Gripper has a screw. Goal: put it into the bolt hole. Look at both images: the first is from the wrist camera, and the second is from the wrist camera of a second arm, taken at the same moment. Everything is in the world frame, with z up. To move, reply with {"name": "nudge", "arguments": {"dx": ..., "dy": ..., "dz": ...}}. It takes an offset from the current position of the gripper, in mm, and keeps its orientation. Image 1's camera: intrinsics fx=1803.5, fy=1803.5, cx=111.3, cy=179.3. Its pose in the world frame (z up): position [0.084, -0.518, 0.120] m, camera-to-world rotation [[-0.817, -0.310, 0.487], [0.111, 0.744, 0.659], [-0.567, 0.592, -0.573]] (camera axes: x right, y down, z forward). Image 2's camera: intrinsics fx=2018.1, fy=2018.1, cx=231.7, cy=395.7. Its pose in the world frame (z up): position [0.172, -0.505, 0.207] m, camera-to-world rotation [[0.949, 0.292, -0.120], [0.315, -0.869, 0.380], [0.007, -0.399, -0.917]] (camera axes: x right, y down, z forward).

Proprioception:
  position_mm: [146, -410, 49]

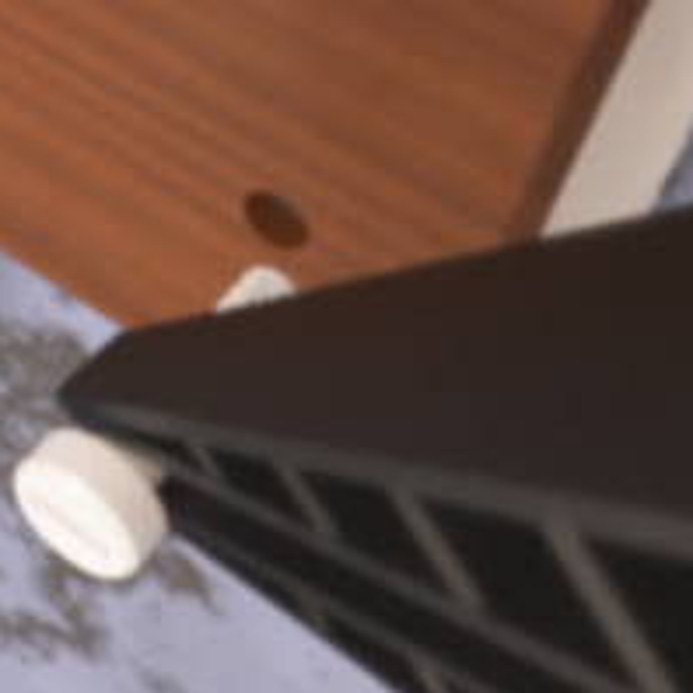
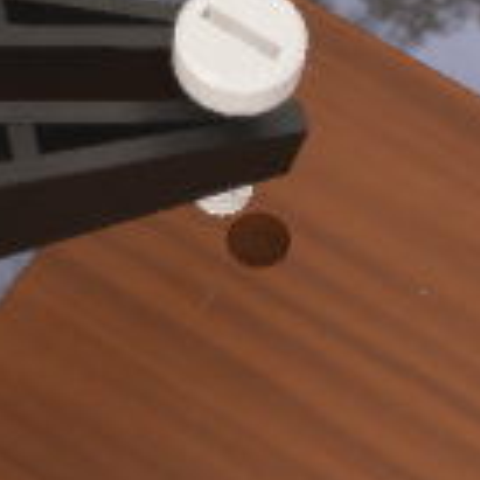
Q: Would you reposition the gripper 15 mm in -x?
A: {"name": "nudge", "arguments": {"dx": -15, "dy": 0, "dz": 0}}

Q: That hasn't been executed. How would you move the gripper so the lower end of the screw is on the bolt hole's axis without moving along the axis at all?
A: {"name": "nudge", "arguments": {"dx": 4, "dy": 0, "dz": 0}}
